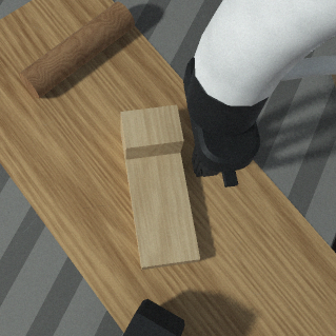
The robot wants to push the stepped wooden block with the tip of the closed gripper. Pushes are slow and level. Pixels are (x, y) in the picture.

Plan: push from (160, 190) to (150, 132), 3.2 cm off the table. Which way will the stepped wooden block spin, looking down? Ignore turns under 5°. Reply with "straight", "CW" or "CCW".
straight
